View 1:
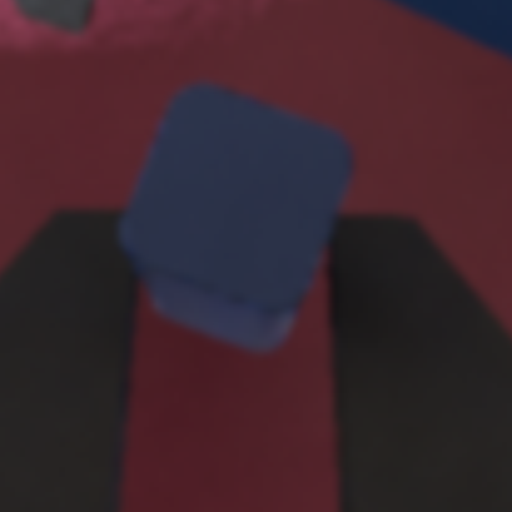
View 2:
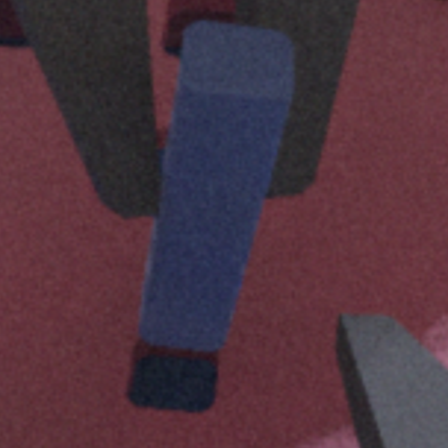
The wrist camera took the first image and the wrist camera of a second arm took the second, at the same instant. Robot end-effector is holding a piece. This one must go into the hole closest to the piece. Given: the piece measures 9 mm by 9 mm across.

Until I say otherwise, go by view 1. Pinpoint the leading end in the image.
[235, 268]

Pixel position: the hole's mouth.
[257, 228]

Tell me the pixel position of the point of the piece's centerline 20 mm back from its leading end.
[236, 232]

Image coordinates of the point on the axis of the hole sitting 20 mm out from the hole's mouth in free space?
[306, 202]

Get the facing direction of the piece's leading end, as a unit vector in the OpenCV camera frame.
[-0.03, 0.21, 0.98]

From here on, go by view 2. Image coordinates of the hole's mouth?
[173, 372]

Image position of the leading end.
[183, 313]

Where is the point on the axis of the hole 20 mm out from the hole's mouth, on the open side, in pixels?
[171, 248]

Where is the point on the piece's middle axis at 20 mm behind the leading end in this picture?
[212, 180]

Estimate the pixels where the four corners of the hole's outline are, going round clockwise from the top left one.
[135, 333], [221, 341], [213, 414], [123, 406]

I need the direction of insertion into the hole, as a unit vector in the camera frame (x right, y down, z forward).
[0.02, 0.67, 0.74]

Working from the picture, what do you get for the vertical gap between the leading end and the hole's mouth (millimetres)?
5.6

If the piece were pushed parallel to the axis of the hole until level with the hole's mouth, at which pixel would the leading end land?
[183, 345]

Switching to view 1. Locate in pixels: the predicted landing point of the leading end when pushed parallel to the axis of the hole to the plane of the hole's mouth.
[225, 273]

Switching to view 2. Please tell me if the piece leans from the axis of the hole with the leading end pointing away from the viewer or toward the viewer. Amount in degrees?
0°

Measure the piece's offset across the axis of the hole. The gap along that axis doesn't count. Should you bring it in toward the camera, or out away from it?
In toward the camera

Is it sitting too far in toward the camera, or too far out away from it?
Too far out away from it

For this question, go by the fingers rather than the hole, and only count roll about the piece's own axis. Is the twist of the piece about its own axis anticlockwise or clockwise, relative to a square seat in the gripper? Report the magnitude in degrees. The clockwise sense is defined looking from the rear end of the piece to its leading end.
20° clockwise

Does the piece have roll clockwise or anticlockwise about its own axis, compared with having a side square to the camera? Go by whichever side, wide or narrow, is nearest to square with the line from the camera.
Anticlockwise

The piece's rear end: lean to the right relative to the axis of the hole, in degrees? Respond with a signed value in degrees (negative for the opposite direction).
7

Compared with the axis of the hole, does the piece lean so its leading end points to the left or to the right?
Left

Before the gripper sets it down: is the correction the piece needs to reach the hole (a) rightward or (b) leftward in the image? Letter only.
b

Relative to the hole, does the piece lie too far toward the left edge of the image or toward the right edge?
It lies too far toward the right edge.

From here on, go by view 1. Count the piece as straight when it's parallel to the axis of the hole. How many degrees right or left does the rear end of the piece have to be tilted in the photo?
7° right.
